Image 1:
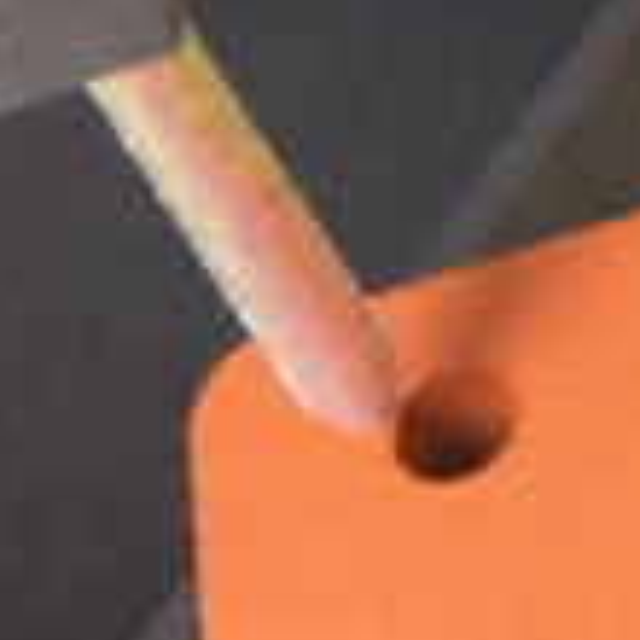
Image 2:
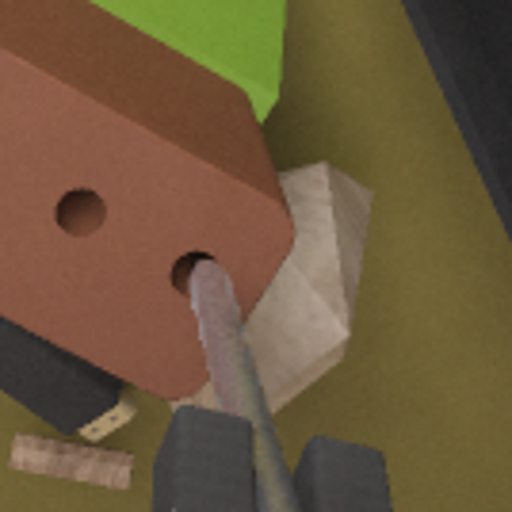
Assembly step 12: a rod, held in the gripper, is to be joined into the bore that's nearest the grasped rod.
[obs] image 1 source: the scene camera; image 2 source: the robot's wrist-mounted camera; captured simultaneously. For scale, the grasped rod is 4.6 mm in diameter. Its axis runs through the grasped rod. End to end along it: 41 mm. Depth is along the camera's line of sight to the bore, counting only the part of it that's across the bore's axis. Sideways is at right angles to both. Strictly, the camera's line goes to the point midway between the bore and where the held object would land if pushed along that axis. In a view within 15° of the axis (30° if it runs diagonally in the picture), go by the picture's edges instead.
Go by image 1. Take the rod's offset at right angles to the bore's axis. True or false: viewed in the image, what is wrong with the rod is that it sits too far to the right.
False
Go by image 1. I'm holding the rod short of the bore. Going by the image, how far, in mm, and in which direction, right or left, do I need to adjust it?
2.6 mm, right
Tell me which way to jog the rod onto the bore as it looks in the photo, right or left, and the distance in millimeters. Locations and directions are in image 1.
Right, 2.6 millimeters
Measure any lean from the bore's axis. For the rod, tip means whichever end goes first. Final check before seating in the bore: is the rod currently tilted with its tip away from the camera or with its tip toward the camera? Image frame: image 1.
It is tilted with its tip 3° toward the camera.
